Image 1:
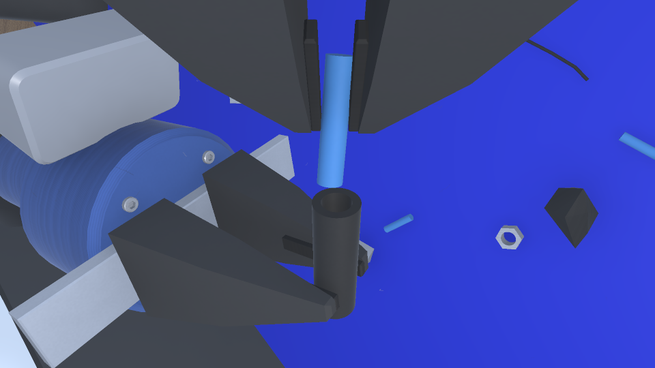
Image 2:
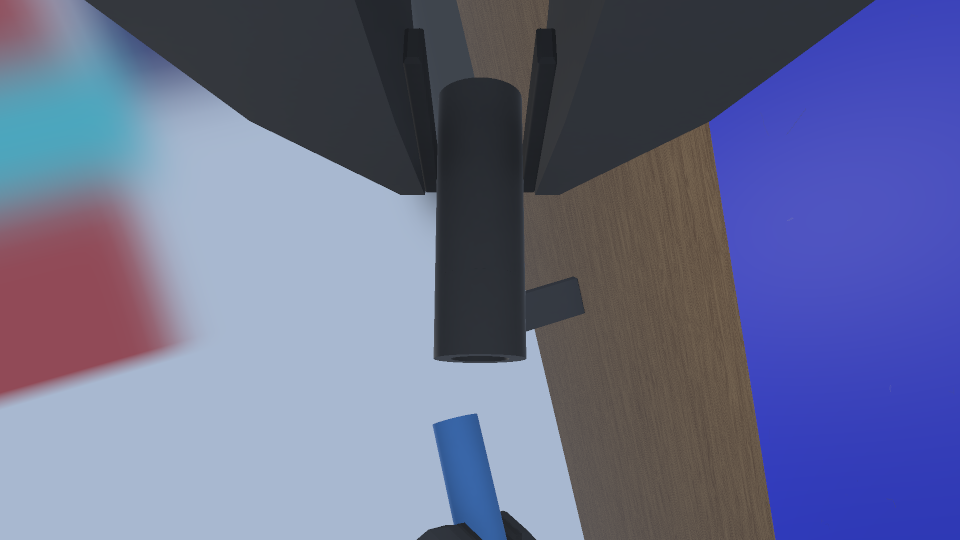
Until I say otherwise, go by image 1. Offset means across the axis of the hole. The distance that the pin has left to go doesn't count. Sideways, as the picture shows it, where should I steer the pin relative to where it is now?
Further right
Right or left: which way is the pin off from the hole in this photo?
It's off to the left.
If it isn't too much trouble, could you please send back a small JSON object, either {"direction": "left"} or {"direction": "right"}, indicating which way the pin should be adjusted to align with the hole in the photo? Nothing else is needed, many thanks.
{"direction": "right"}
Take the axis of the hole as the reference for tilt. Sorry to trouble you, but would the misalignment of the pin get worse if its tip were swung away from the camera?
No
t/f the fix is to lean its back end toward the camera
true
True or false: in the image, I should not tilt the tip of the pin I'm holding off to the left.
True
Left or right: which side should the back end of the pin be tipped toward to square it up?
Left
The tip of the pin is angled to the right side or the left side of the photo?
It is angled to the left side.
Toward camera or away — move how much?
2.8 mm away from the camera.
